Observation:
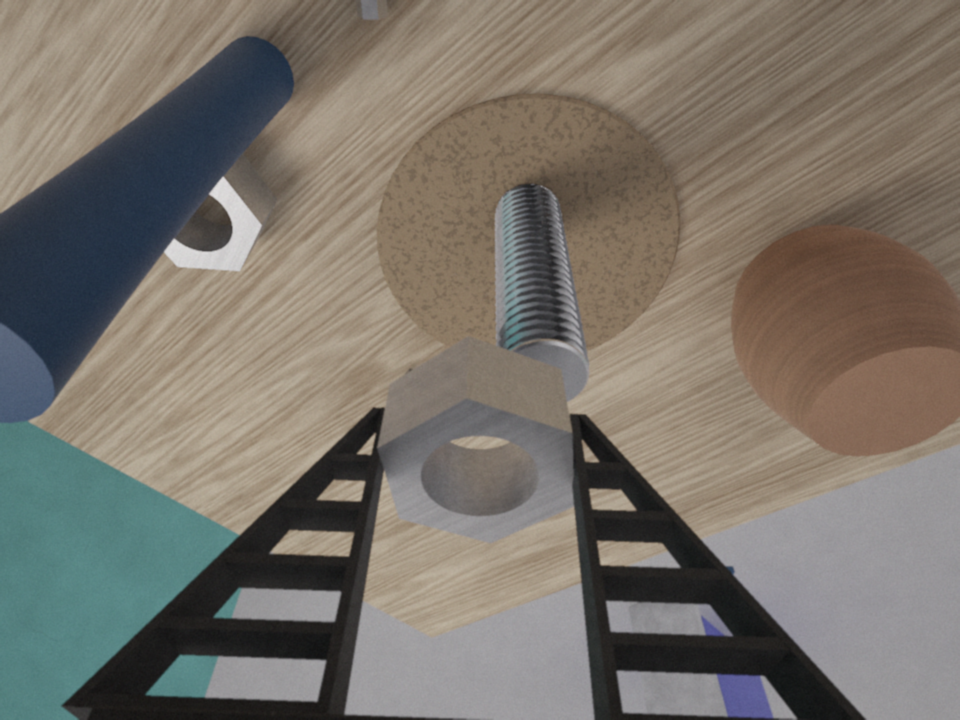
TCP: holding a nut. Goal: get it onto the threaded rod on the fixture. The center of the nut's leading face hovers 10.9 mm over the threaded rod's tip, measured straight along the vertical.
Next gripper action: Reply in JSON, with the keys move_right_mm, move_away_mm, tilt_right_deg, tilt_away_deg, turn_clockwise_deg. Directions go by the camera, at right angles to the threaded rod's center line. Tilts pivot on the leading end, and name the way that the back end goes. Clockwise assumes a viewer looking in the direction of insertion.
{"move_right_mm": 13.0, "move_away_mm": 1.5, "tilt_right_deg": -1, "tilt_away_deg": 3, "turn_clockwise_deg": 0}
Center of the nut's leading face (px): (480, 412)
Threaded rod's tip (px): (543, 377)
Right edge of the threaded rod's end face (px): (586, 376)
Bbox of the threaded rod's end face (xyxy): [500, 344, 586, 408]
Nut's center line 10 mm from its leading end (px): (480, 449)
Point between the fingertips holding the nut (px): (479, 418)
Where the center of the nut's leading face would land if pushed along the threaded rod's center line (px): (481, 374)
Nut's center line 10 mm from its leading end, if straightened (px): (479, 451)
